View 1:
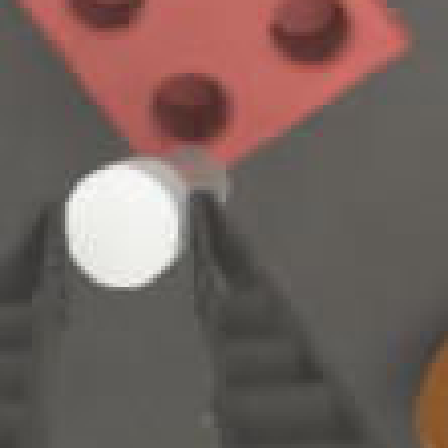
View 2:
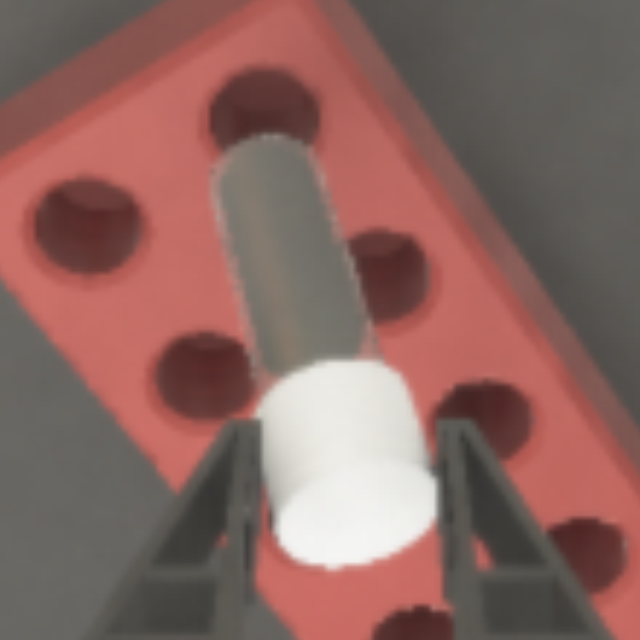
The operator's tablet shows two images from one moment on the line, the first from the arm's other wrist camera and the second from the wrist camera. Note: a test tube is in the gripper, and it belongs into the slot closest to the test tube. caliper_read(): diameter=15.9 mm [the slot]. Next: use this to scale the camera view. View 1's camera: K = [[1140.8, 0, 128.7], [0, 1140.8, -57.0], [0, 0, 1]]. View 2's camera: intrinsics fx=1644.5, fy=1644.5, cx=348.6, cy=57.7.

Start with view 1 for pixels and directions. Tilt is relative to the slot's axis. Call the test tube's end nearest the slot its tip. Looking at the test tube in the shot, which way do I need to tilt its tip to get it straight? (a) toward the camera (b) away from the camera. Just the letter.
a

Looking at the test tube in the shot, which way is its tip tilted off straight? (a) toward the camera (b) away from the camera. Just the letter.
b

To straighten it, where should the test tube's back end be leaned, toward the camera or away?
It should be leaned away from the camera.

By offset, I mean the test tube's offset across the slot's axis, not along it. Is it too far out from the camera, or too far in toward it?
Too far out from the camera, 4.7 mm.

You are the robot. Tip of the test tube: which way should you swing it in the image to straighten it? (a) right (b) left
b

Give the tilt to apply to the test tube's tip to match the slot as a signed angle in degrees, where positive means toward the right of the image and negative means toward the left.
-12°

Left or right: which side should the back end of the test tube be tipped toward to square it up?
Right
